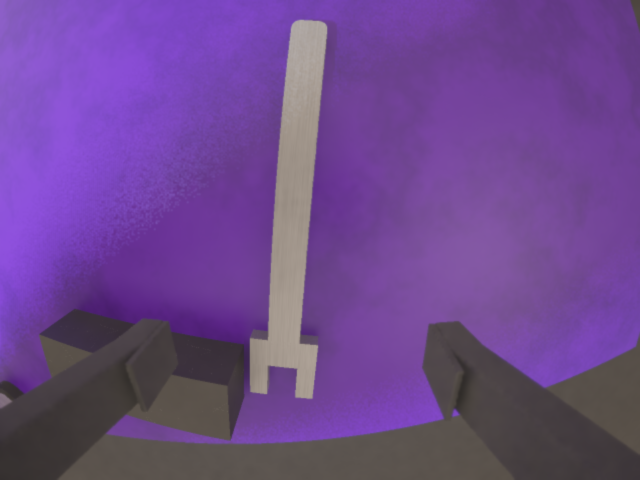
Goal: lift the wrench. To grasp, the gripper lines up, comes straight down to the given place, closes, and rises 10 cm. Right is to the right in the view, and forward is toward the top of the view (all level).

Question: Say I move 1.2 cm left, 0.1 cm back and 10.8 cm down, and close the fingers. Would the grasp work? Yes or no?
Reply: Yes
